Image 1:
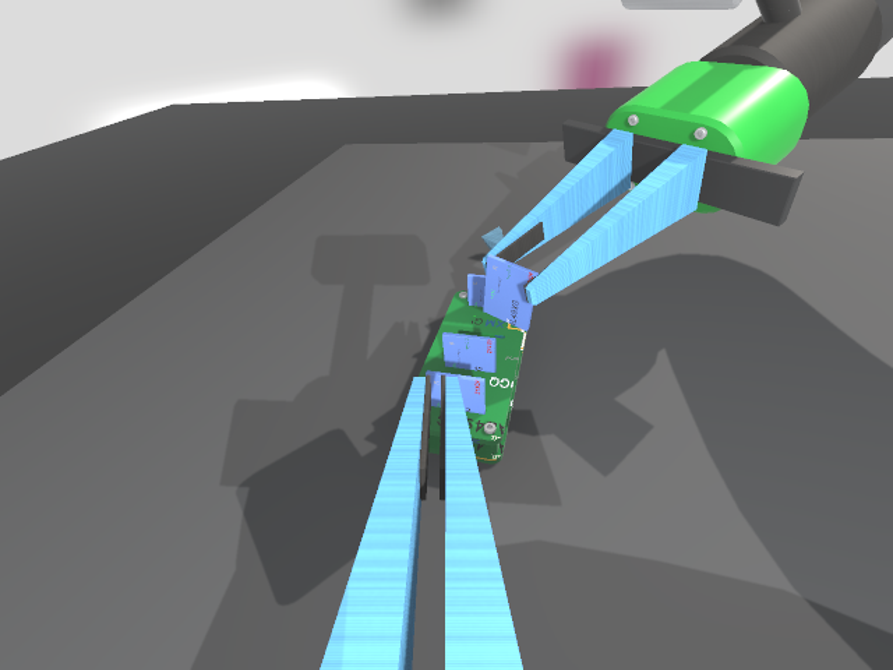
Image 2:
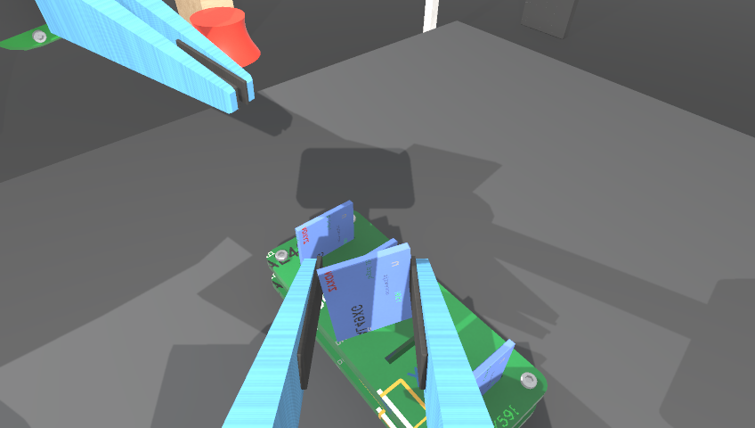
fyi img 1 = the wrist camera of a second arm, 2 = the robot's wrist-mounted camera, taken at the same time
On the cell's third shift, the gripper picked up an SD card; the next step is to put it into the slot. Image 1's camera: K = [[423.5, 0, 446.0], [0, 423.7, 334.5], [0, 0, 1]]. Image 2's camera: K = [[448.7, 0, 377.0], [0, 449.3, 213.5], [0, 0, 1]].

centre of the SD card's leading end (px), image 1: (505, 320)
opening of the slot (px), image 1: (480, 334)
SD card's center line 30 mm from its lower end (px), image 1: (512, 268)
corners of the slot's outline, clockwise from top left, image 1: (458, 329), (505, 335), (504, 338), (457, 333)
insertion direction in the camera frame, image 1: [0.08, 0.77, 0.63]
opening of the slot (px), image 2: (415, 339)
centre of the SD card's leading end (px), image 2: (375, 326)
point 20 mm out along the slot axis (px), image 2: (420, 303)
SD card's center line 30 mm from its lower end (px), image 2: (364, 263)
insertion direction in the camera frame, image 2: [-0.02, 0.72, 0.69]
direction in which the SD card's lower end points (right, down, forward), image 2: [0.08, 0.71, 0.70]
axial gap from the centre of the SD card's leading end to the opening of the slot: 14.6 mm
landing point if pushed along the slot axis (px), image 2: (374, 351)
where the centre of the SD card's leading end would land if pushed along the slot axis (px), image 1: (505, 343)
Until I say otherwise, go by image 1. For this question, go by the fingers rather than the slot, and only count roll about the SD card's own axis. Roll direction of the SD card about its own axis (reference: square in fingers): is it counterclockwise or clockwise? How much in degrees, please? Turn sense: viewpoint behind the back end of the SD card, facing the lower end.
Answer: counterclockwise, 18 deg
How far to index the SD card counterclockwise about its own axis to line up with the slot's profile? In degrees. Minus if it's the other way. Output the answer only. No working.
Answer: +22
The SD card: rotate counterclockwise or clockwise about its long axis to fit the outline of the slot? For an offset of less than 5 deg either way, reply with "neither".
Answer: counterclockwise
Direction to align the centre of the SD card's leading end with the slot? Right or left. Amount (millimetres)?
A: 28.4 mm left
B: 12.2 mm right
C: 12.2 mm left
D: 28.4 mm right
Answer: C
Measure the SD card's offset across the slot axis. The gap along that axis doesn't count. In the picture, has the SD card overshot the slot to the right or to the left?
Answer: It has overshot to the right.
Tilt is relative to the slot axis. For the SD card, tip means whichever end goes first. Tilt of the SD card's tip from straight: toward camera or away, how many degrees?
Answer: Away, 4°
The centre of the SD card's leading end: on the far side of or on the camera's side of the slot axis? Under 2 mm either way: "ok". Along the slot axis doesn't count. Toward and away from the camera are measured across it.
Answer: camera's side
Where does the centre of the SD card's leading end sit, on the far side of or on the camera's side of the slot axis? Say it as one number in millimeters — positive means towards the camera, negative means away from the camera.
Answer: +7.4
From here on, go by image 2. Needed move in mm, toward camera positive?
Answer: -6.0 mm
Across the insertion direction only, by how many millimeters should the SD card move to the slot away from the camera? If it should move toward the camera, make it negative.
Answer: +6.0 mm
